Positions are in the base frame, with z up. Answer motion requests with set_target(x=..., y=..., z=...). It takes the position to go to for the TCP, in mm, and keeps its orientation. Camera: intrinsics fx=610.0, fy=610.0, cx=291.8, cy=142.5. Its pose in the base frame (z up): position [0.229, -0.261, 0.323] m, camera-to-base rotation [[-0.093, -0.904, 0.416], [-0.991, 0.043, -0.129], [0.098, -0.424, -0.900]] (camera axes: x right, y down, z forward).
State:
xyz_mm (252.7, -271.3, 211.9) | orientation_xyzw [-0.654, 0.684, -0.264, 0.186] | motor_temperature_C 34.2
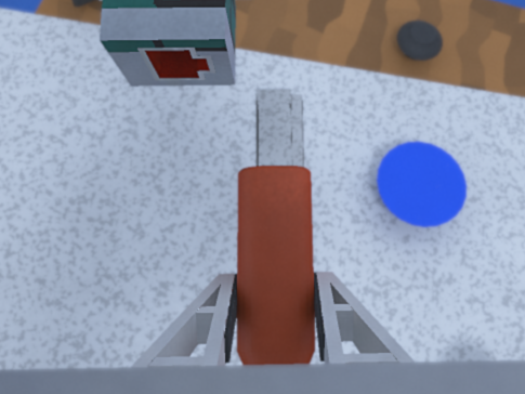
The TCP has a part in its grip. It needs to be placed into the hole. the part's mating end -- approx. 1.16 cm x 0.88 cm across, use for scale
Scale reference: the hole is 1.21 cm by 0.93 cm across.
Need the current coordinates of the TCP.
(252.7, -271.3, 211.9)
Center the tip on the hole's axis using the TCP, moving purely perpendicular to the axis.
set_target(x=251.2, y=-253.2, z=226.9)
